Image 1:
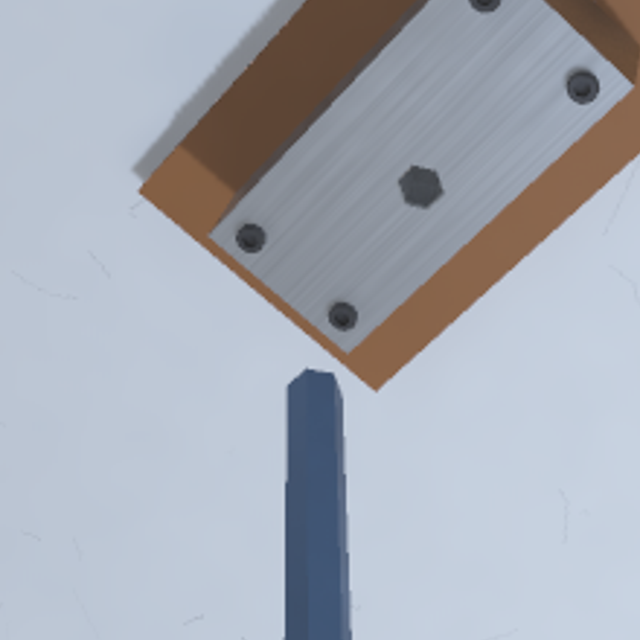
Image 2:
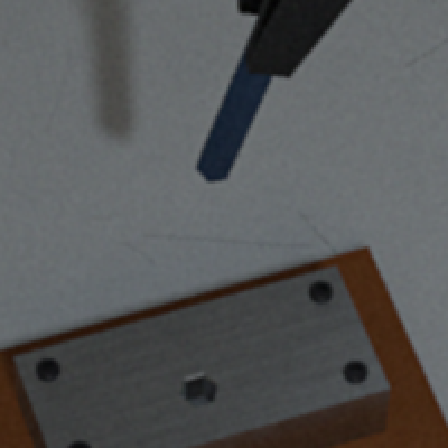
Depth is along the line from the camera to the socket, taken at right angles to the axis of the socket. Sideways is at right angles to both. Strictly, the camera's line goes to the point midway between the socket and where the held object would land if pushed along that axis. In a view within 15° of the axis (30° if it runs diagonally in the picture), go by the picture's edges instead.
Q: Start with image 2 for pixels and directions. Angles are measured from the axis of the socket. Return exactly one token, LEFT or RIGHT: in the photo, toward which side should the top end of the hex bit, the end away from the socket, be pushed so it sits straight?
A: LEFT

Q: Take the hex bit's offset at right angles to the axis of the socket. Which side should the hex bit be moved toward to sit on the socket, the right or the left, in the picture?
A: left

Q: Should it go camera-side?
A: Yes.

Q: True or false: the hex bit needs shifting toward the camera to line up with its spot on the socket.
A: True

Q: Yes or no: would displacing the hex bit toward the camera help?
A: Yes

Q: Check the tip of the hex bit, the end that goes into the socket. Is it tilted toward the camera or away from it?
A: Away from it

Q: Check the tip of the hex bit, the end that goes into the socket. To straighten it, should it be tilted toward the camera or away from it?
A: Toward the camera

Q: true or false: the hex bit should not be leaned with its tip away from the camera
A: true
